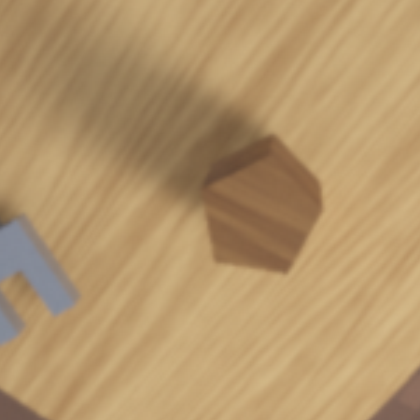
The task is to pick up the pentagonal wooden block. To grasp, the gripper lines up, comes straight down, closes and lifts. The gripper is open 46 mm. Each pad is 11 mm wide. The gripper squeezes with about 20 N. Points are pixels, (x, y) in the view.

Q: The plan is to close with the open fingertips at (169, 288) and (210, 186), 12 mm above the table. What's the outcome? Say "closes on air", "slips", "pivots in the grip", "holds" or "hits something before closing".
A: hits something before closing
